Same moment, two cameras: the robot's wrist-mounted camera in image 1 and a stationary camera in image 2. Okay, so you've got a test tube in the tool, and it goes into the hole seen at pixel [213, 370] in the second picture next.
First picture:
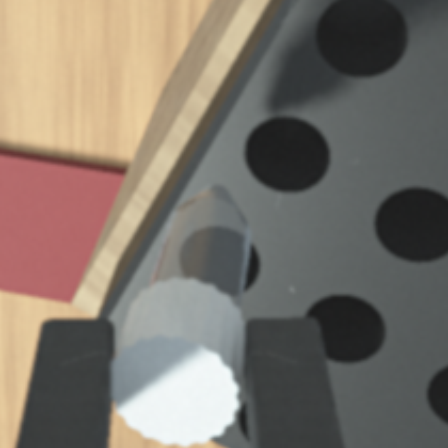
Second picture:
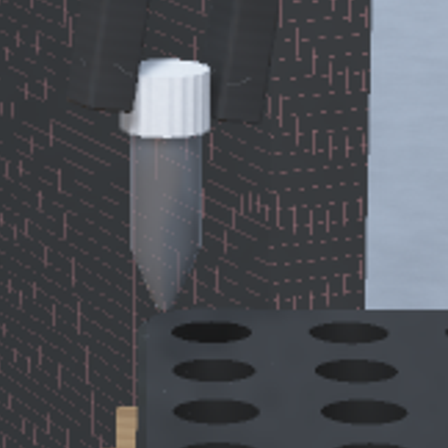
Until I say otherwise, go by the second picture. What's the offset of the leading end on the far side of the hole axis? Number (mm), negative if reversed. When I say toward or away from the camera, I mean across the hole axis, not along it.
-5.3
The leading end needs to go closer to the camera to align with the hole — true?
no
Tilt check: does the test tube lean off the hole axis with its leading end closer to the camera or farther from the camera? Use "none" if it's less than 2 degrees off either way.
none
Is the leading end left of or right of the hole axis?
left
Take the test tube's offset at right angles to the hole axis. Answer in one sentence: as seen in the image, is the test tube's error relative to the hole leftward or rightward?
Its error is leftward.
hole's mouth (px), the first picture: (286, 155)
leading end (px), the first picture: (218, 193)
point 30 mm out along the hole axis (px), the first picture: (275, 255)
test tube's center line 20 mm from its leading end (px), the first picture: (201, 266)
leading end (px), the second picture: (164, 307)
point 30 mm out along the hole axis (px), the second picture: (215, 215)
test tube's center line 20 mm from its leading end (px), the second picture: (165, 202)
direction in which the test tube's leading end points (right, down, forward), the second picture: [-0.02, 0.94, 0.34]
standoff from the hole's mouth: 13.7 mm
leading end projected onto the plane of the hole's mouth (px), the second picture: (164, 377)
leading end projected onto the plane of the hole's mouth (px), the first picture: (228, 152)
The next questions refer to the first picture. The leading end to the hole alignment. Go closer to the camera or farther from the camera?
closer
